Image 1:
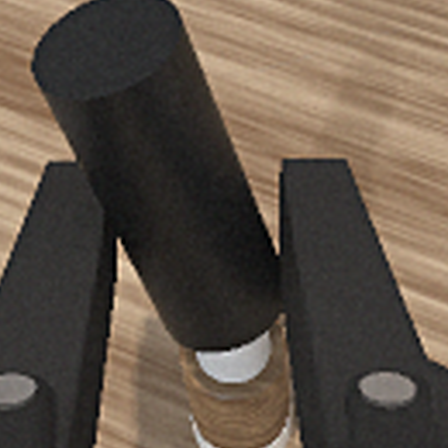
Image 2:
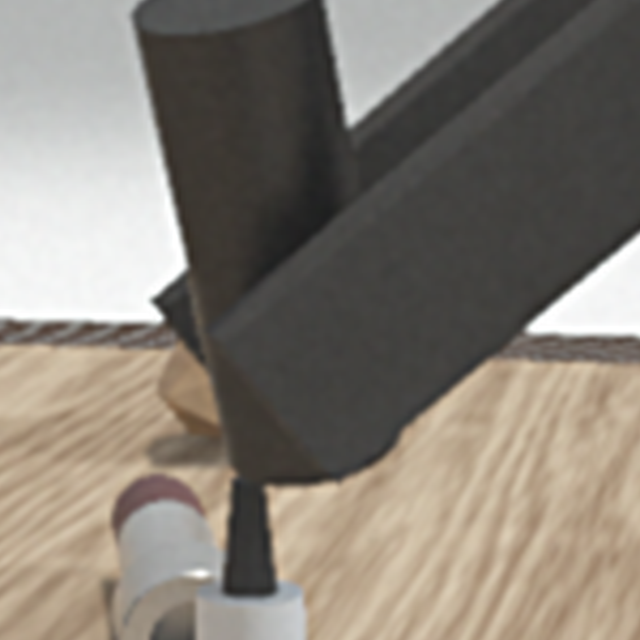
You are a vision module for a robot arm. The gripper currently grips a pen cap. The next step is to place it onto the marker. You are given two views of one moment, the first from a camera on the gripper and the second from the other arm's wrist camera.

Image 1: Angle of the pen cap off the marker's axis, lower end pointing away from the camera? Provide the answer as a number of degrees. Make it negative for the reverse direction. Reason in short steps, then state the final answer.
Lower end at [225, 299]
30 mm back along its center line: [149, 137]
If it were straight, that would be at [209, 179]
The difference has a component of 56.2 px away from the camera
At about 7.75 px/mm, that's 56.2 / 7.75 = 7.3 mm
Its tail end leans asin(7.3 / 30) = 14° that way, so its lower end points towards the camera
Answer: -14

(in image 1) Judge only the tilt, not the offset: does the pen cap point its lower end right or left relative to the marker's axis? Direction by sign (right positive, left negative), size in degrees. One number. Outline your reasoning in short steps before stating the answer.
Lower end at [225, 299]
30 mm back along its center line: [149, 137]
If it were straight, that would be at [209, 179]
The difference has a component of 55.0 px left
At about 9.11 px/mm, that's 55.0 / 9.11 = 6.0 mm
Its tail end leans asin(6.0 / 30) = 12° that way, so its lower end points right
Answer: +12

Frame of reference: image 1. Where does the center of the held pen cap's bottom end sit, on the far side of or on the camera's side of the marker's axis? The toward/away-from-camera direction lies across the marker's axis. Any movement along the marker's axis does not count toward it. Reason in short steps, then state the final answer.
Image 1: lower end at [225, 299], marker at [222, 264]
Image 2: lower end at [314, 444], marker at [248, 479]
Let g be the gap along the axis, d the offset away from image 1's camera, and s the offset to the right in image 1
s ≈ -0.3 mm
In image 1 it looks -4.4 mm out along the axis: 0.45 g + 0.89 d = -4.4
In image 2 it looks 3.2 mm out along the axis: 0.97 g - 0.07 d + 0.23 s = 3.2
Solving: g = 2.9 mm, d = -6.4 mm
Answer: camera's side
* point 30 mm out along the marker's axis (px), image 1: [207, 142]
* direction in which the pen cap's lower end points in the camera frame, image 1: [0.29, 0.70, 0.65]
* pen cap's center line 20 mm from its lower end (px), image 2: [276, 252]
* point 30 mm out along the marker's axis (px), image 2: [243, 158]
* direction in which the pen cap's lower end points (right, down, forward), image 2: [0.22, 0.87, 0.44]
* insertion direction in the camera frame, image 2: [0.03, 0.98, 0.21]
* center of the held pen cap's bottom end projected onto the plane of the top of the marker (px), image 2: [315, 474]
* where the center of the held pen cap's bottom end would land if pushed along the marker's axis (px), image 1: [226, 309]
